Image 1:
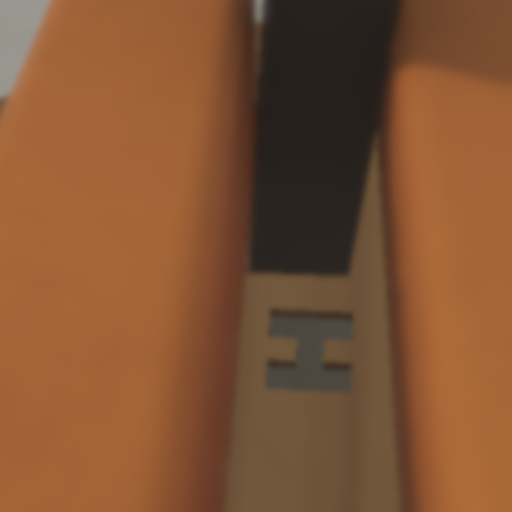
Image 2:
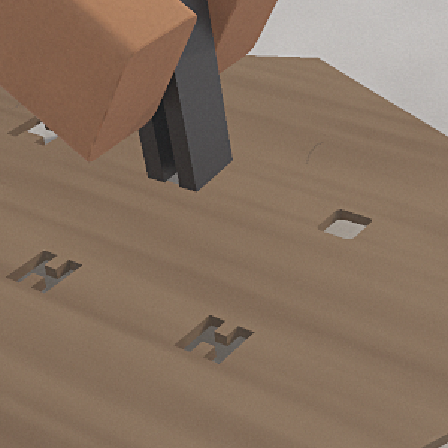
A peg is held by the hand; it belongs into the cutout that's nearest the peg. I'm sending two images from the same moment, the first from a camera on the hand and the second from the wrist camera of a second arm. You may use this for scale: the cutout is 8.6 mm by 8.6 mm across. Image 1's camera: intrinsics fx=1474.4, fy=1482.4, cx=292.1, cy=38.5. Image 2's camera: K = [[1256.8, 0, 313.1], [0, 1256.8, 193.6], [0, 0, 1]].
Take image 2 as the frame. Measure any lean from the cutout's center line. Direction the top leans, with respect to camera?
Toward the camera.

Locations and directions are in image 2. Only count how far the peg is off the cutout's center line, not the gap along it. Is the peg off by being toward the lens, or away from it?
Away from the lens, 1.4 mm.

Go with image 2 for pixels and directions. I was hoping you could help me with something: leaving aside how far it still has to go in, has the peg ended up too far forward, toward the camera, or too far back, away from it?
back

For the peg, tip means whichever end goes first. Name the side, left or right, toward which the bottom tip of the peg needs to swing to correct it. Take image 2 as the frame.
left
